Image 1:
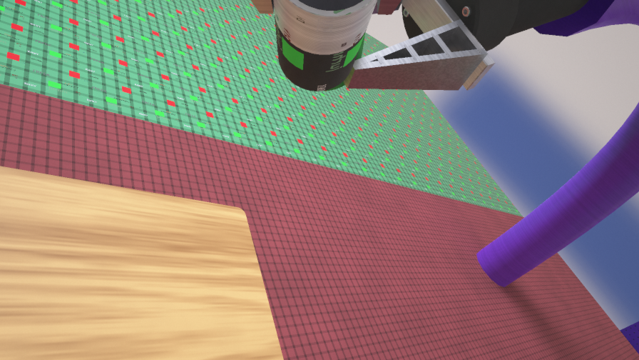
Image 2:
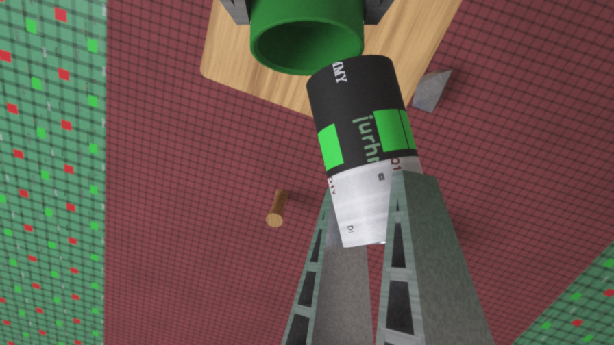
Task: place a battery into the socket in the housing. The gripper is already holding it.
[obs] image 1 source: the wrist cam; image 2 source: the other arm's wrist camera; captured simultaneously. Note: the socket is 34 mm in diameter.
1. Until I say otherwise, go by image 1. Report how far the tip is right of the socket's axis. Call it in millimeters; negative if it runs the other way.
-3.1
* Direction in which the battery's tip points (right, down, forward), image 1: [-0.07, 0.12, 0.99]
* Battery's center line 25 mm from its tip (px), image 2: [364, 139]
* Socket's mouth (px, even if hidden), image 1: [323, 23]
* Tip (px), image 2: [348, 75]
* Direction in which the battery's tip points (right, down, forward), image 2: [-0.22, -0.96, 0.15]
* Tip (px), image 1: [316, 54]
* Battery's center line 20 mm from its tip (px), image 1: [319, 32]
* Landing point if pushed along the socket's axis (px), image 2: [348, 67]
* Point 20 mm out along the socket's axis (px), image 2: [306, 106]
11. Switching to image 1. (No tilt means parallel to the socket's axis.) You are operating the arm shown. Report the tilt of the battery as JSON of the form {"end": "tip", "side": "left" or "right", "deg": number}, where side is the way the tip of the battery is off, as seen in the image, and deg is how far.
{"end": "tip", "side": "left", "deg": 4}
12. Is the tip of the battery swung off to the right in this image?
No.
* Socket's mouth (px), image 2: [306, 51]
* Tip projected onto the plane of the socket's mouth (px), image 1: [316, 59]
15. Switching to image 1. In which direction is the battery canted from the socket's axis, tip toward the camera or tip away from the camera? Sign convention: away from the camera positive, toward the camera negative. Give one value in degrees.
+12
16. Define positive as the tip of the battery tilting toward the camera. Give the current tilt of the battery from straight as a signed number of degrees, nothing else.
-12
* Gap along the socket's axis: 3.5 mm
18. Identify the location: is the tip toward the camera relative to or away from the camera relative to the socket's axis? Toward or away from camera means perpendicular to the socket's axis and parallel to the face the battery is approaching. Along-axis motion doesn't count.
Toward
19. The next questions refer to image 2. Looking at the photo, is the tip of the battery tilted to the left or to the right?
To the left.
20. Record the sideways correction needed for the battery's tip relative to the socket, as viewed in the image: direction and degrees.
Right, 12°
